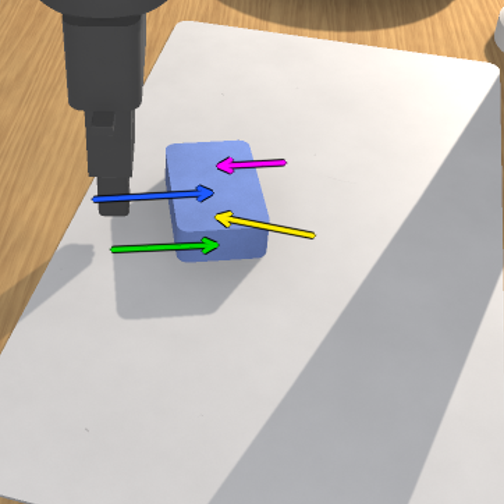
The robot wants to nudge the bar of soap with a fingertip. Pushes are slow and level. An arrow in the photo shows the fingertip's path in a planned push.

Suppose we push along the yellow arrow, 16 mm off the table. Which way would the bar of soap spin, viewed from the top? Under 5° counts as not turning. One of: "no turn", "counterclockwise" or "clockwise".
clockwise
